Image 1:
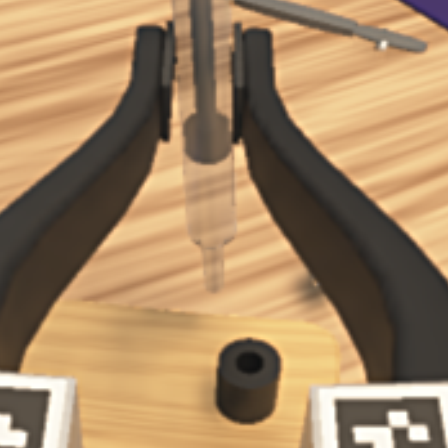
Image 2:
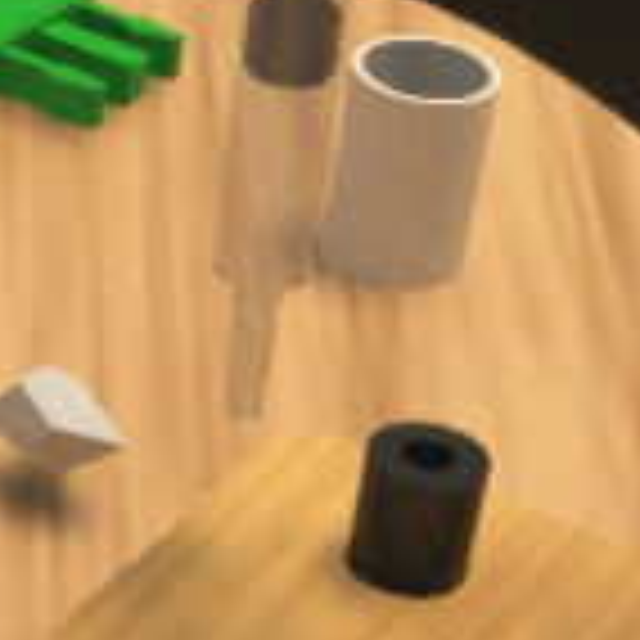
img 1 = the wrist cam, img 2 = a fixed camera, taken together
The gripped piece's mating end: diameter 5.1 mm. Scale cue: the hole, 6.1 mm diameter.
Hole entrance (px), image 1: (249, 362)
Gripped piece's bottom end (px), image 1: (214, 286)
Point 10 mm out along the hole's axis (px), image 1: (252, 333)
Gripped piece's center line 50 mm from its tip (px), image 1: (206, 110)
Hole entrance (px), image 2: (428, 455)
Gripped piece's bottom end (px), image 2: (242, 410)
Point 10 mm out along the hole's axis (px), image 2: (445, 372)
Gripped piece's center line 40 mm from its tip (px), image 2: (288, 67)
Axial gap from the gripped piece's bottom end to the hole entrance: 3 mm
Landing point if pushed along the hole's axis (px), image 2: (238, 432)
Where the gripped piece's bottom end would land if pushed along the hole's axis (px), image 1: (214, 294)
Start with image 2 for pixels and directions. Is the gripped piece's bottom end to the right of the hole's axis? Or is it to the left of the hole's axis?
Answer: Left
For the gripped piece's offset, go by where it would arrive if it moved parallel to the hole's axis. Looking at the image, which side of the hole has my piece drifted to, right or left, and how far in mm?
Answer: Left, 20 mm
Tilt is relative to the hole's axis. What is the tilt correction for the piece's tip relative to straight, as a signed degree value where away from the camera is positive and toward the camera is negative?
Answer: -3.4°
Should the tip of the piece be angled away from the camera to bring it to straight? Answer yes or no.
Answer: no
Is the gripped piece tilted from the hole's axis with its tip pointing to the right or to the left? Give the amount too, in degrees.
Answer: Right, 1.3°
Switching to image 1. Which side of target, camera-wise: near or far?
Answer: Far.
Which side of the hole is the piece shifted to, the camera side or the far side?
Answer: The far side, 18 mm.
